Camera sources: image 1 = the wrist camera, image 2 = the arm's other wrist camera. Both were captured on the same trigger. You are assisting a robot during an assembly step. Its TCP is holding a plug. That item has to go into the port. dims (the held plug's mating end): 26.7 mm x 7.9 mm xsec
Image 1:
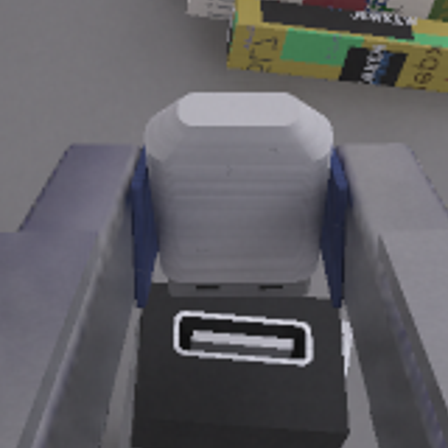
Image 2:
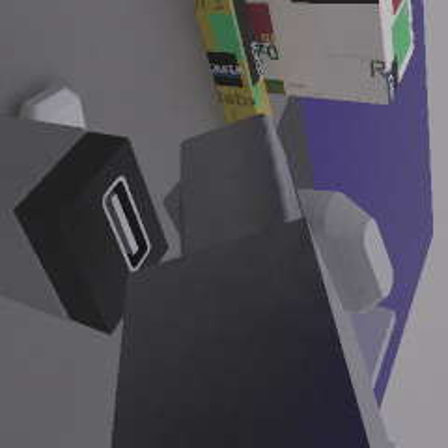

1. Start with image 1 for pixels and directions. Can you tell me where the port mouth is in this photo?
(243, 338)
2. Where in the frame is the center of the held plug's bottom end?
(239, 279)
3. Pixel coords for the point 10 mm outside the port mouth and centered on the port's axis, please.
(252, 312)
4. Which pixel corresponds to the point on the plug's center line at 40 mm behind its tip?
(238, 143)
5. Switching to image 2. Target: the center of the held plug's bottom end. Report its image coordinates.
(190, 230)
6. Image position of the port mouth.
(127, 225)
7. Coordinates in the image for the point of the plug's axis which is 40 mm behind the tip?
(340, 252)
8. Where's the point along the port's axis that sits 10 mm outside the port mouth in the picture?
(157, 233)
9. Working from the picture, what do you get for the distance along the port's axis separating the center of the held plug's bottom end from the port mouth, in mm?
21.5 mm
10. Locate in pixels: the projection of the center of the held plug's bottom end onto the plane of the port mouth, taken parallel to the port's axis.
(122, 213)
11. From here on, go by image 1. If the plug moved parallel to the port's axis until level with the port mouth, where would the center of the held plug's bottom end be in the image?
(222, 336)
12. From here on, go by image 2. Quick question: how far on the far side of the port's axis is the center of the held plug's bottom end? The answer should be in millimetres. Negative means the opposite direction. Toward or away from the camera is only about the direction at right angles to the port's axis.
-3.7
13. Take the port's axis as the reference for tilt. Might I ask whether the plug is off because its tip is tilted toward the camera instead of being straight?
No
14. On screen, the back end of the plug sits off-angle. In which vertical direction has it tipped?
Up
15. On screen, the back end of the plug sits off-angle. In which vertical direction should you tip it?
Down
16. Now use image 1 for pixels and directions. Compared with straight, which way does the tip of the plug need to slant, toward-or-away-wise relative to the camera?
Toward the camera
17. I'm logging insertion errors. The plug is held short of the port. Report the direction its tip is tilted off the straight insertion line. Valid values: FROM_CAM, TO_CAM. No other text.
FROM_CAM
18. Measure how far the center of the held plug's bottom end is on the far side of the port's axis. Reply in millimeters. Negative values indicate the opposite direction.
-1.3
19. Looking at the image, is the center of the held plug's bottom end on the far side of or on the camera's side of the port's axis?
camera's side
